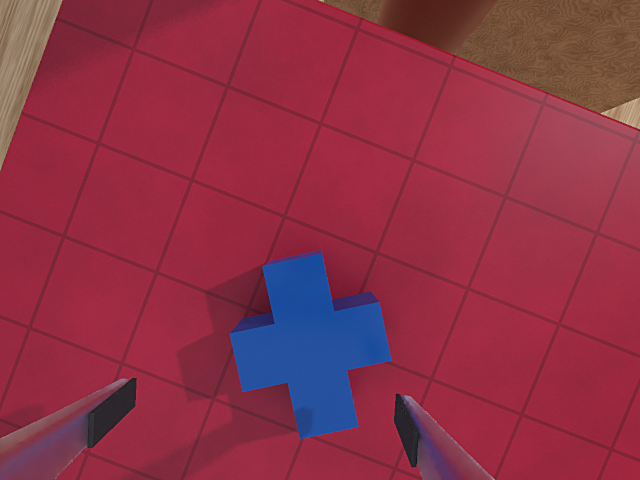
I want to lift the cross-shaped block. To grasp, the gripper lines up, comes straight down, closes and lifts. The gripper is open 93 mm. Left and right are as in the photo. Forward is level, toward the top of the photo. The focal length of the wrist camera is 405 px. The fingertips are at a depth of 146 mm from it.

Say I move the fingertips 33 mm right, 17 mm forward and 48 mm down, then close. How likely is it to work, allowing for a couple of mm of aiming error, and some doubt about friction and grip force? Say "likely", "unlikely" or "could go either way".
could go either way

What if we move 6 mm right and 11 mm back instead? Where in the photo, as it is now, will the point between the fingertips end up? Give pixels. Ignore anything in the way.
(281, 429)
